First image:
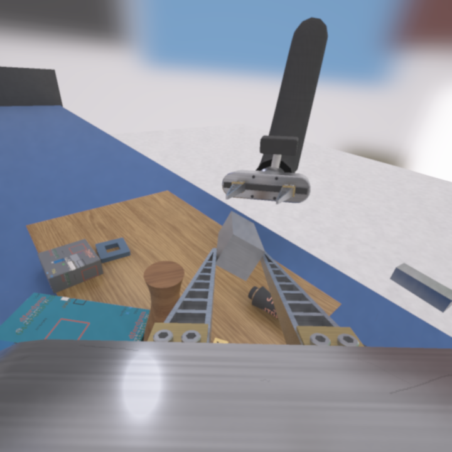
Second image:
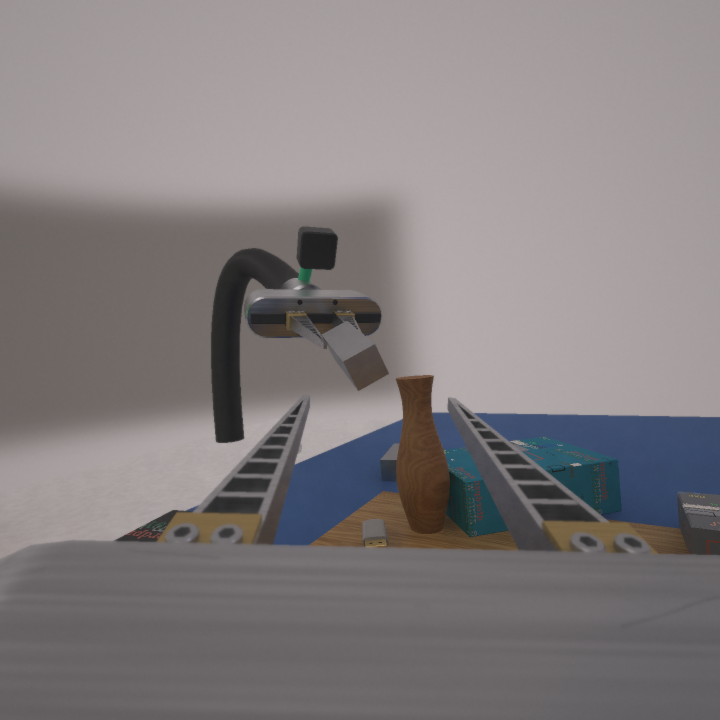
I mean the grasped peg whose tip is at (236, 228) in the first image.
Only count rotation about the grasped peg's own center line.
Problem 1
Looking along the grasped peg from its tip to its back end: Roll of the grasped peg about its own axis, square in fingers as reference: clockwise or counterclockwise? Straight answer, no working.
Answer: Counterclockwise
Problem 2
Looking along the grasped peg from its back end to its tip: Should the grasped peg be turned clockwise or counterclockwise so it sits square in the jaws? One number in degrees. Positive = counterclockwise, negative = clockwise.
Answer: 28.5
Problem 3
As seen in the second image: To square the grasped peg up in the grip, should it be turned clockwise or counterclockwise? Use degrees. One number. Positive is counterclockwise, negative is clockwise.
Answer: -28.5
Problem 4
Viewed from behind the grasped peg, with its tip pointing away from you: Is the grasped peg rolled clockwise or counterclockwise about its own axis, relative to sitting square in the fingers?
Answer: Clockwise
